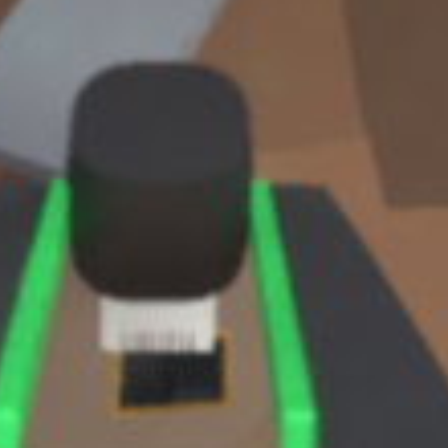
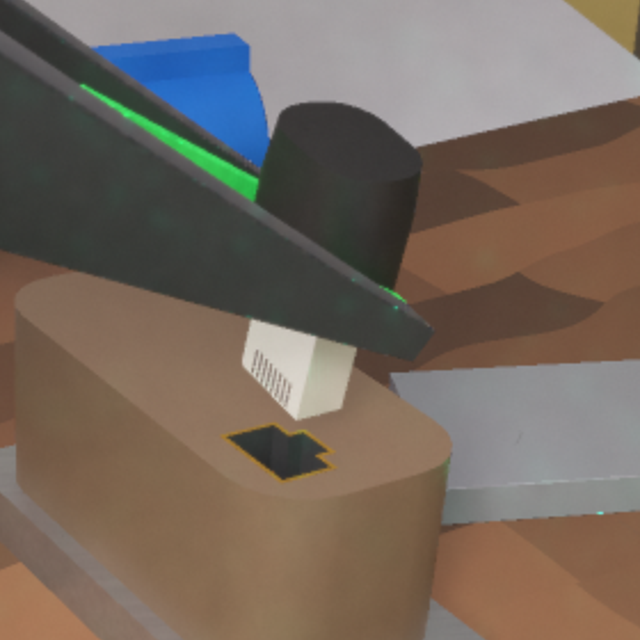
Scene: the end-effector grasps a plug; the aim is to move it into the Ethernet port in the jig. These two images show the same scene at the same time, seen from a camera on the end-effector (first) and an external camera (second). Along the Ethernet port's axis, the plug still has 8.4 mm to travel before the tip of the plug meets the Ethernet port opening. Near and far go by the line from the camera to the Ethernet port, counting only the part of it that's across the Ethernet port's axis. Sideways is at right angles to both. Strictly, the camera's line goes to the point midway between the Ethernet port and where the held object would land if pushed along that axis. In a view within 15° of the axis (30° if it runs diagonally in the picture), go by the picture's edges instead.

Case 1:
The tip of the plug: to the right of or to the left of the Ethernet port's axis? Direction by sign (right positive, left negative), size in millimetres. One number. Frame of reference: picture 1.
+0.4
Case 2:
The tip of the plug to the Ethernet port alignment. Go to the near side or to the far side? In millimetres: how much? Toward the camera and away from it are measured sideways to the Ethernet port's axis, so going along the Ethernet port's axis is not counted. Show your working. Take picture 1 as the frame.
Picture 1: tip at (158, 321), Ethernet port at (172, 372)
Picture 2: tip at (290, 387), Ethernet port at (277, 452)
Let g be the gap along the axis, d the offset away from picture 1's camera, and s the offset to the right in picture 1
s ≈ 0.4 mm
In picture 1 it looks 5.0 mm out along the axis: 0.49 g + 0.87 d = 5.0
In picture 2 it looks 7.7 mm out along the axis: 0.88 g + 0.4 d - 0.25 s = 7.7
Solving: g = 8.4 mm, d = 1.0 mm
Answer: near side, 1.0 mm
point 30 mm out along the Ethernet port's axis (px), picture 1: (115, 208)
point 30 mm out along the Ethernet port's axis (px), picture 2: (297, 216)
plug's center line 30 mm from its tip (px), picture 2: (344, 165)
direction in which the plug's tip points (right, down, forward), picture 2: [-0.23, 0.73, 0.64]
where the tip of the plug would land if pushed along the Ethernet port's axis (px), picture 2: (285, 450)
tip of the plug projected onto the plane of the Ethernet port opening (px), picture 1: (172, 362)
